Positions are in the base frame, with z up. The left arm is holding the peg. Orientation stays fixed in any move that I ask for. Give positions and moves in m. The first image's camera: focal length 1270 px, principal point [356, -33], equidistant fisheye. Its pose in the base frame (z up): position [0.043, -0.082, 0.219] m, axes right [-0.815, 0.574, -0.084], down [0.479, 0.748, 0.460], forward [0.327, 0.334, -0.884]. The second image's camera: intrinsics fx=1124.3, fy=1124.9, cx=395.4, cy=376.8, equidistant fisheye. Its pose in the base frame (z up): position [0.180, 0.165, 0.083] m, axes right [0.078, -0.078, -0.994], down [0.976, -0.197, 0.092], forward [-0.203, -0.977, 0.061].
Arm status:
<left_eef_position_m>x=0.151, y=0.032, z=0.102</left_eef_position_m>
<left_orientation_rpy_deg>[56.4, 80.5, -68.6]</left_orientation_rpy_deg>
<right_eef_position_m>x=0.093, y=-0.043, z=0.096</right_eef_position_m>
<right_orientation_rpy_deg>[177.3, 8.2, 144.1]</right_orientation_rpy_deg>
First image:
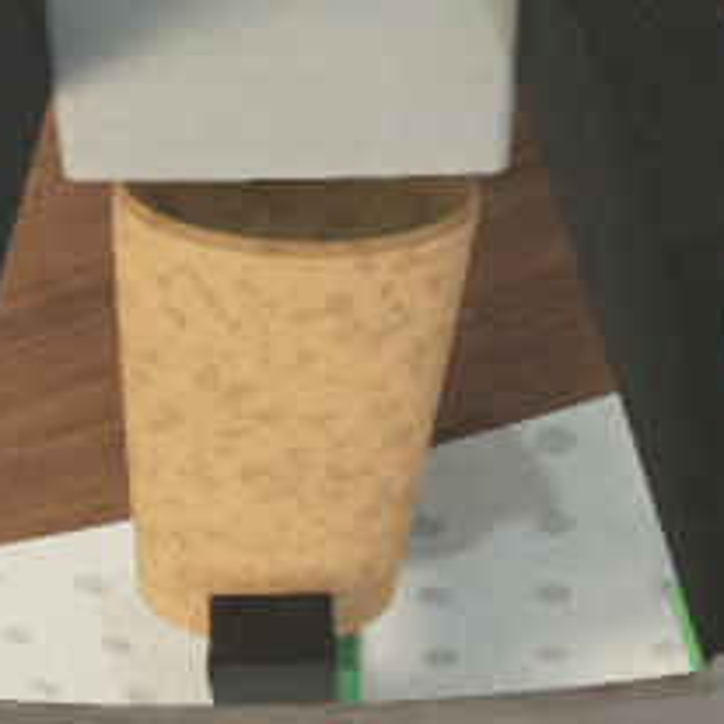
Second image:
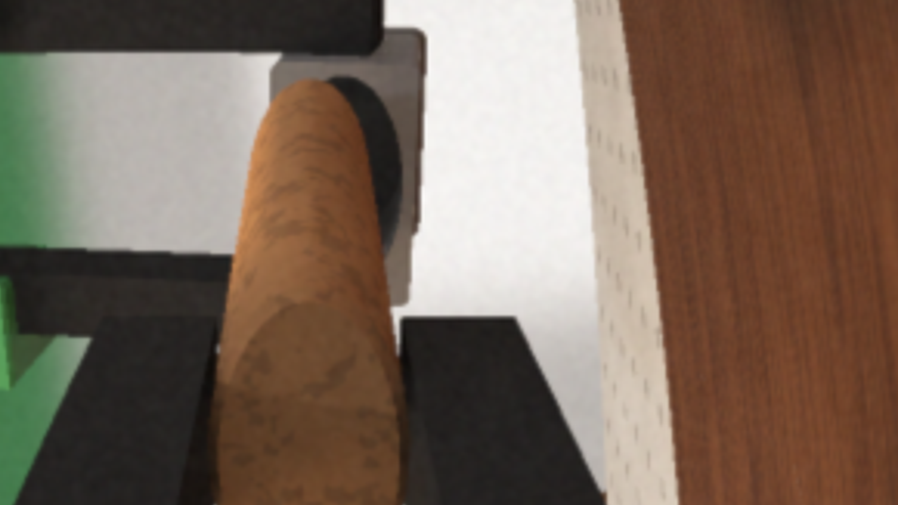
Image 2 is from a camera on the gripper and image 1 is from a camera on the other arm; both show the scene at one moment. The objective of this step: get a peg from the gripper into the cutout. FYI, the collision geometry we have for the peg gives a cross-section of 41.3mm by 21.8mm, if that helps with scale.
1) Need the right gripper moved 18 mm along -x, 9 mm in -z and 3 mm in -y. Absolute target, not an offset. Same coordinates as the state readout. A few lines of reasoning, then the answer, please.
Now at x=0.093, y=-0.043, z=0.096
Move by x=-0.018, y=-0.003, z=-0.009
x: 0.093 - 0.018 = 0.075
y: -0.043 - 0.003 = -0.046
z: 0.096 - 0.009 = 0.087
Final answer: x=0.075, y=-0.046, z=0.087
